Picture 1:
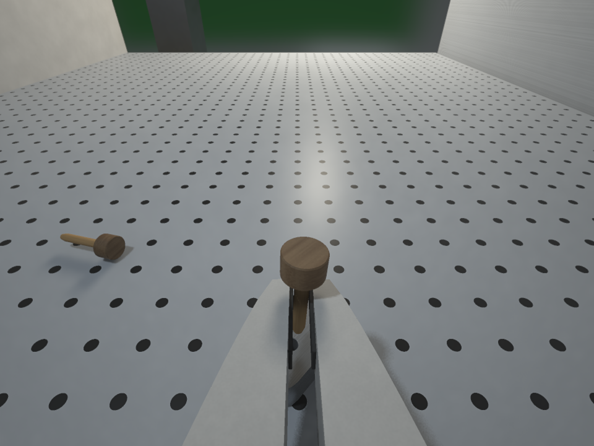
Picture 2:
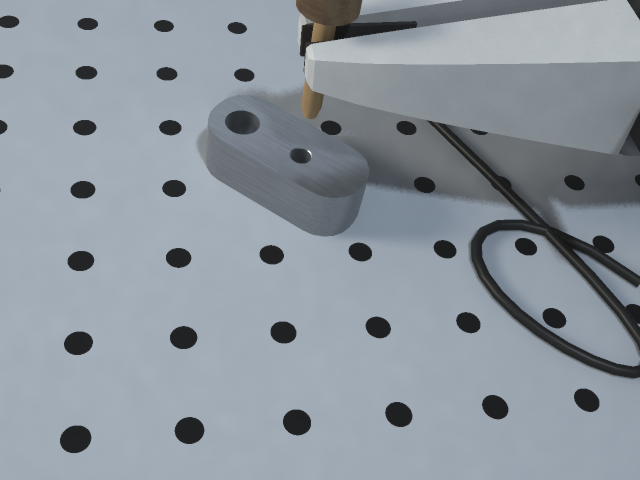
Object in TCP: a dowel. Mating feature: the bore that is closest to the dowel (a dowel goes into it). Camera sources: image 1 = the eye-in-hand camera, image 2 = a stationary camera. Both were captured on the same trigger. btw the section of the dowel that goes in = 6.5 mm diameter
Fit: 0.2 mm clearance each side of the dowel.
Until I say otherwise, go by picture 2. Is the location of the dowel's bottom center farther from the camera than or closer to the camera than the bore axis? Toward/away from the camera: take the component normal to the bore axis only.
Farther
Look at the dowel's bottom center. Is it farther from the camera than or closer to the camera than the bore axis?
Farther
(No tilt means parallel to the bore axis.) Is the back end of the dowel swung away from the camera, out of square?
Yes
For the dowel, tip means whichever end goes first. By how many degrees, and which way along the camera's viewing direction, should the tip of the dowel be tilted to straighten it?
3° away from the camera
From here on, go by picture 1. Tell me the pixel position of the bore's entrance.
x=291, y=344
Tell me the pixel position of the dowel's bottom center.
x=298, y=329
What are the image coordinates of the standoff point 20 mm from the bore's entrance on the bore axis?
x=290, y=320
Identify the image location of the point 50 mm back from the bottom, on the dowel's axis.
x=305, y=251
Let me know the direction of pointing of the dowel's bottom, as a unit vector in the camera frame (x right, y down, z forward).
[-0.05, 0.79, 0.61]
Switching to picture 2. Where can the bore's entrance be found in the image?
x=300, y=155
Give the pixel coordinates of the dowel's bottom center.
x=310, y=114
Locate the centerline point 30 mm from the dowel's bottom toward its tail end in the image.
x=323, y=34
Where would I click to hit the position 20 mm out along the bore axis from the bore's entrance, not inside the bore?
x=309, y=109
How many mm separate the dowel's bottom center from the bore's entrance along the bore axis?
15.0 mm
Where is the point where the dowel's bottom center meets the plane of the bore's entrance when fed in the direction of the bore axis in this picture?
x=303, y=148
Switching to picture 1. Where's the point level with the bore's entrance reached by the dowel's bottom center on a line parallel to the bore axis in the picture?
x=297, y=347
